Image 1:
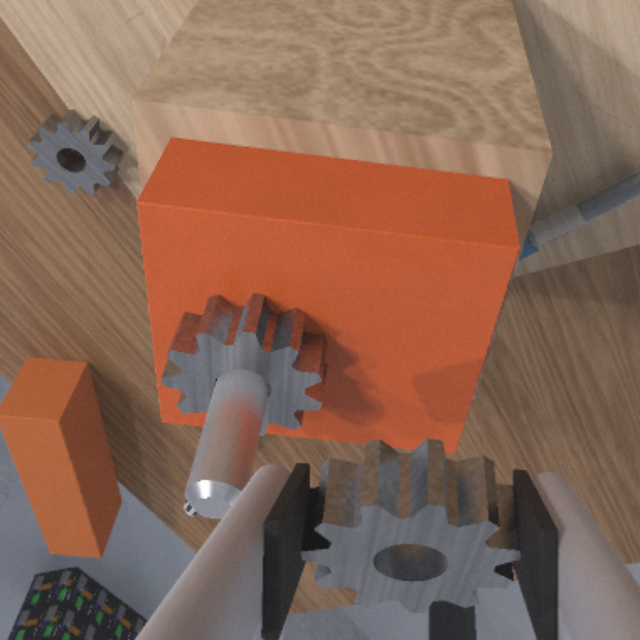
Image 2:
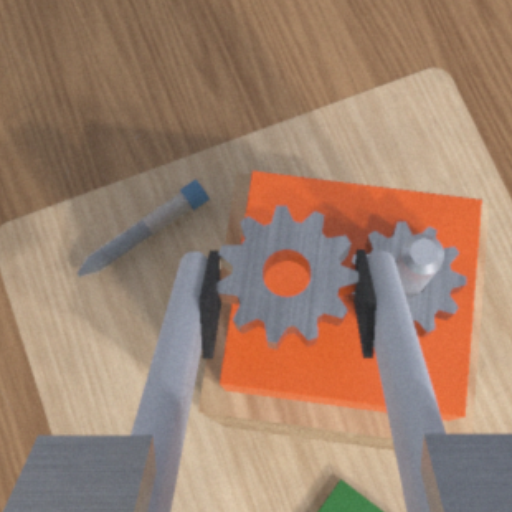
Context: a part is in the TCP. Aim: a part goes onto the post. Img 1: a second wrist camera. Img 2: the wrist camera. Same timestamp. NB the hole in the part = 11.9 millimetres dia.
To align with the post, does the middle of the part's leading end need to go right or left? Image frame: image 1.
left
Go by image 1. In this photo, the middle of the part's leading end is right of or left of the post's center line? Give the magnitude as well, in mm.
34.2 mm right
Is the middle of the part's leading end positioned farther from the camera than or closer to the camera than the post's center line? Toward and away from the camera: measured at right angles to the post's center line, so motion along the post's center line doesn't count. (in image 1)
closer
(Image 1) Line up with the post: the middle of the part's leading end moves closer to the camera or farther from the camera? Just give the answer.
farther
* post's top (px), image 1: (212, 508)
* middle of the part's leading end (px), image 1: (411, 498)
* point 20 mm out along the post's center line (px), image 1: (183, 625)
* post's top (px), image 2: (424, 252)
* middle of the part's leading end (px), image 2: (286, 283)
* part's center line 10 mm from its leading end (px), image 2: (286, 273)
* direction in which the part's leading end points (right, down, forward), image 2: [0.00, 0.23, 0.97]
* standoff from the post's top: 2.2 mm
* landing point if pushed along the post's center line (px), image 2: (286, 285)
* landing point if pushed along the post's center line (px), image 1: (411, 486)
